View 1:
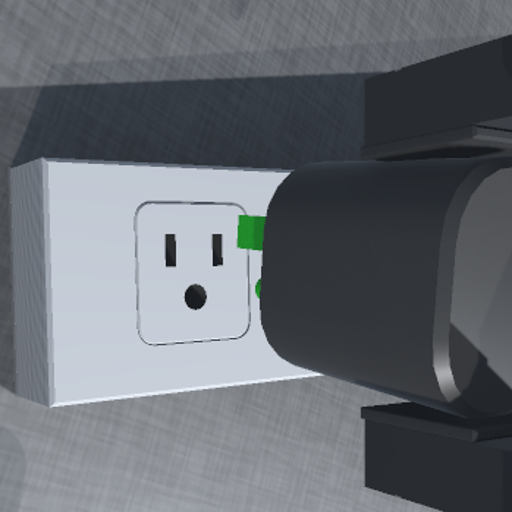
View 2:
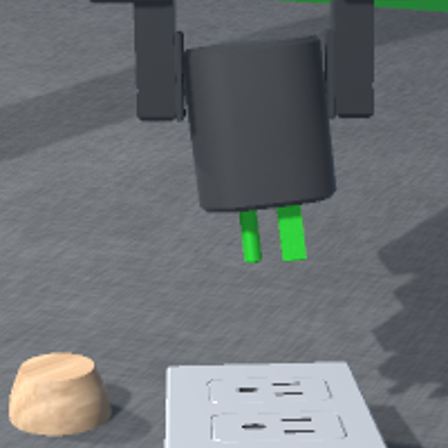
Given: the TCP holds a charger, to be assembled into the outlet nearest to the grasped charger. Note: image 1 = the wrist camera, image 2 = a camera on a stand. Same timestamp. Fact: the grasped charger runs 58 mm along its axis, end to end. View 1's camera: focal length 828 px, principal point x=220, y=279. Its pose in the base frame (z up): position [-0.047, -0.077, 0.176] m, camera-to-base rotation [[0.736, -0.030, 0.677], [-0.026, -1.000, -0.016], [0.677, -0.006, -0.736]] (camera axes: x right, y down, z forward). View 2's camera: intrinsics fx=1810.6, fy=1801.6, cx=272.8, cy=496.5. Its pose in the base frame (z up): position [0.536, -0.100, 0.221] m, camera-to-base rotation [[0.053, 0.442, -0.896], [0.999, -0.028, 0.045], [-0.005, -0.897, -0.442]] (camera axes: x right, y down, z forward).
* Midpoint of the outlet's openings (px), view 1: x=194, y=272
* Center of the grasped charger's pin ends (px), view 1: x=265, y=258
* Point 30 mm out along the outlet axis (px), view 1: x=268, y=270
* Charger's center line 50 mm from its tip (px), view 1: x=465, y=285
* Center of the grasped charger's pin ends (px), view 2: x=275, y=259
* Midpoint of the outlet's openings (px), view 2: x=268, y=389
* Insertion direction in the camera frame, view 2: [0.01, 0.96, 0.27]
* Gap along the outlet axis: 35 mm
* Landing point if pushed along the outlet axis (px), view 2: x=277, y=385
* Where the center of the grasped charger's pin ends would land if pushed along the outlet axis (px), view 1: x=178, y=261
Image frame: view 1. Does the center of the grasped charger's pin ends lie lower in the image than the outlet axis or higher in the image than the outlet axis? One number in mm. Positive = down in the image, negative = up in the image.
-2
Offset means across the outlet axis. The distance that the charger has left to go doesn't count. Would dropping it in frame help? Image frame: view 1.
Yes
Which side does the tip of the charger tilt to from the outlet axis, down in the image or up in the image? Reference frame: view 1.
Up
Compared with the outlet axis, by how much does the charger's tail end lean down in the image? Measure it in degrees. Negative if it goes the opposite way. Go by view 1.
6
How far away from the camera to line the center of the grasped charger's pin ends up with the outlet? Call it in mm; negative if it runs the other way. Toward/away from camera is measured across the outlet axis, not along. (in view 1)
4
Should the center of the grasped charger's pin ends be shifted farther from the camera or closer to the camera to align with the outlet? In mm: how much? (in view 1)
Farther, 4 mm
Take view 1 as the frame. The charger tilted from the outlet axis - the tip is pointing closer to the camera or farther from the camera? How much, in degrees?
Closer, 1°
